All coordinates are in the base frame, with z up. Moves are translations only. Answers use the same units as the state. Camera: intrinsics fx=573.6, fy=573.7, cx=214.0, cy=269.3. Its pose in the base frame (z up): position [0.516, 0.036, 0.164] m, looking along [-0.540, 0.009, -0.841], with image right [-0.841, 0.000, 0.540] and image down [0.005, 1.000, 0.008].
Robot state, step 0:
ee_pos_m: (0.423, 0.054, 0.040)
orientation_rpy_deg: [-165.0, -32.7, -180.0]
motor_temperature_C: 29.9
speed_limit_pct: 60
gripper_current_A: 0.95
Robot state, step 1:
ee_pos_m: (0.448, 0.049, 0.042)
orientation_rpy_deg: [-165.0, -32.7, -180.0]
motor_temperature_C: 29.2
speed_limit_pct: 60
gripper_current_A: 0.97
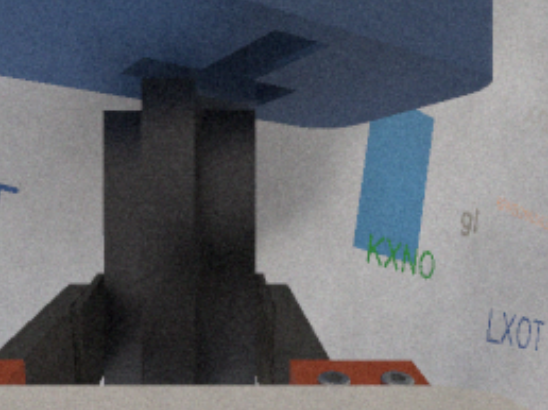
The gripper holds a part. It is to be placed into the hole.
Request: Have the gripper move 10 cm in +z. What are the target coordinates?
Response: (0.448, 0.049, 0.142)
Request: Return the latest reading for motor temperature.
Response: 29.2 C
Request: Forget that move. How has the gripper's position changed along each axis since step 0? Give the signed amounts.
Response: (0.025, -0.005, 0.002)
